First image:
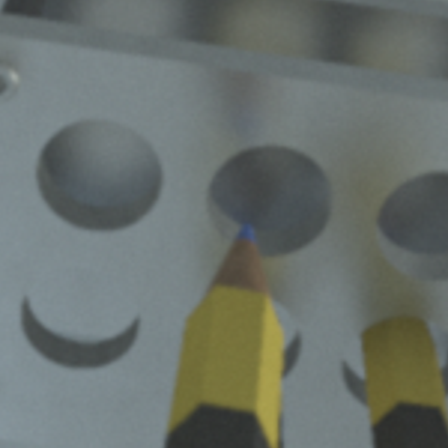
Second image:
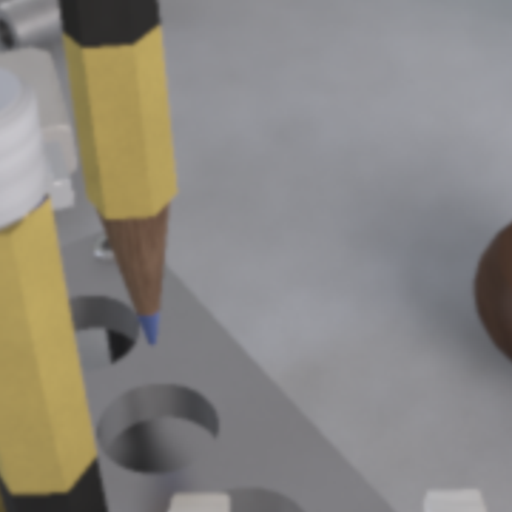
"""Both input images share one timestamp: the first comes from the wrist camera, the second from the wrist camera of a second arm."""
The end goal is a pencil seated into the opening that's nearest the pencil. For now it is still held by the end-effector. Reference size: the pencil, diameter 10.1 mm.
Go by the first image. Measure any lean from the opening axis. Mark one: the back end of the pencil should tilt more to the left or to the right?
right
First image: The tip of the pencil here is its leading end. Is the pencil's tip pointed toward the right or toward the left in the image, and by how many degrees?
Toward the right, 3°
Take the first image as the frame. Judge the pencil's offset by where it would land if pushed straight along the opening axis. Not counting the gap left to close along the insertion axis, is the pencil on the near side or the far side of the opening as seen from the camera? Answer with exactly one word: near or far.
near
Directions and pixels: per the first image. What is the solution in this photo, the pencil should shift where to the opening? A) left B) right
B
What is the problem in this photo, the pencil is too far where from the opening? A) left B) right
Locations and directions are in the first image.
A
